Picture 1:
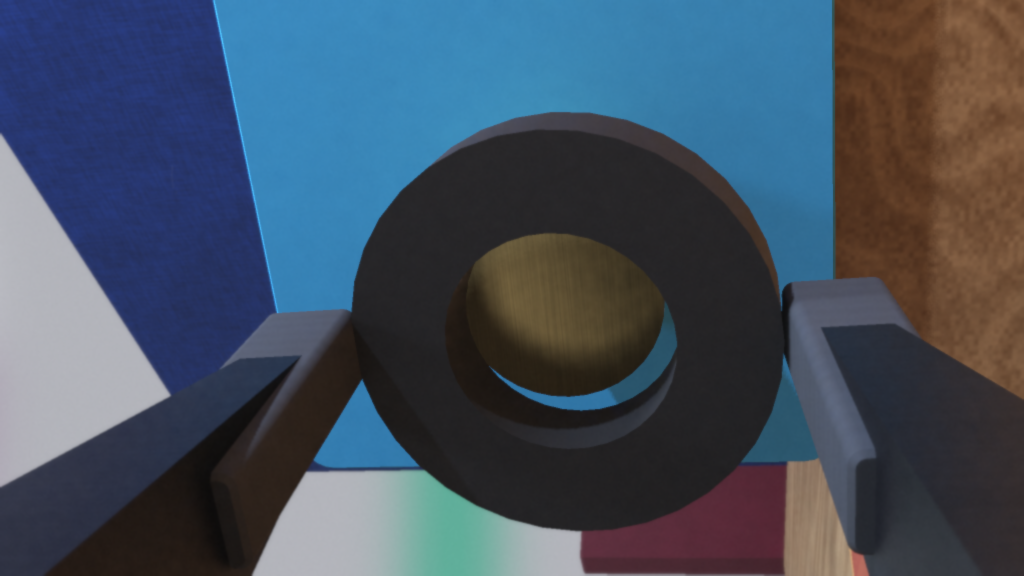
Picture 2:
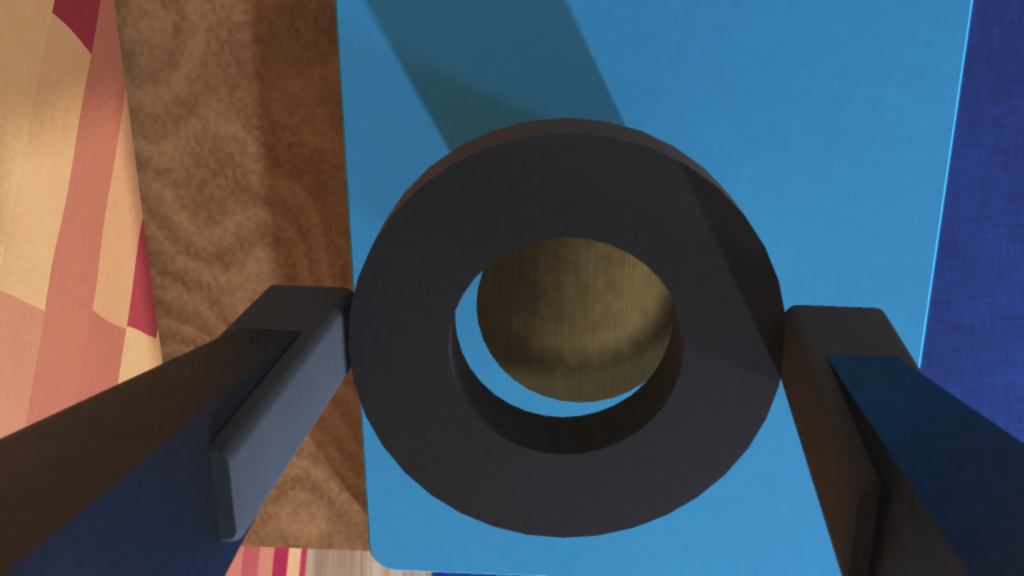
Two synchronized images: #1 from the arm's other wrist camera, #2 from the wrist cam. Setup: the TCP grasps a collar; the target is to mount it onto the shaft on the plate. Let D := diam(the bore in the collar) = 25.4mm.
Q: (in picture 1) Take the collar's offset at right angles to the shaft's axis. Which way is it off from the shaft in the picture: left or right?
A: Right

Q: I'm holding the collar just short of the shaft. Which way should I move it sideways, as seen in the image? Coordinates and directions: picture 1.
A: Left.

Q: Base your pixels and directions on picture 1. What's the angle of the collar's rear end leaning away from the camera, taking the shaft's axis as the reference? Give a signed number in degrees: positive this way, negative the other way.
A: 1

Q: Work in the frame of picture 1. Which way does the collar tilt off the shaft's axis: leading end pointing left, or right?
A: Right

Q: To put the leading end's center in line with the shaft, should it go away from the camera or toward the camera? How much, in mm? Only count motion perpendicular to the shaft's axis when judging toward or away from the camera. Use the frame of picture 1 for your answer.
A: Away, 0.7 mm

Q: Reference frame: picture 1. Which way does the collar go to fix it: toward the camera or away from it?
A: Away from the camera, 0.7 mm.
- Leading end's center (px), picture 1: (571, 312)
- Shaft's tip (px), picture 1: (559, 303)
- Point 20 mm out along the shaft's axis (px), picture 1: (536, 375)
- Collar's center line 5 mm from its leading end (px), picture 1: (564, 329)
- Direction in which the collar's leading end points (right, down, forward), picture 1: [0.21, -0.36, 0.91]
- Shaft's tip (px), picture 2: (579, 308)
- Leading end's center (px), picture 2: (563, 319)
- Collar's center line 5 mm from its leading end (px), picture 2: (564, 335)
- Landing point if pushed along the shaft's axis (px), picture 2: (564, 308)
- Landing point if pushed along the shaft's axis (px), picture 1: (574, 302)

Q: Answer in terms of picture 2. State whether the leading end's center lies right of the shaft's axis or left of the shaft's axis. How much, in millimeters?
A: Left, 1.8 mm
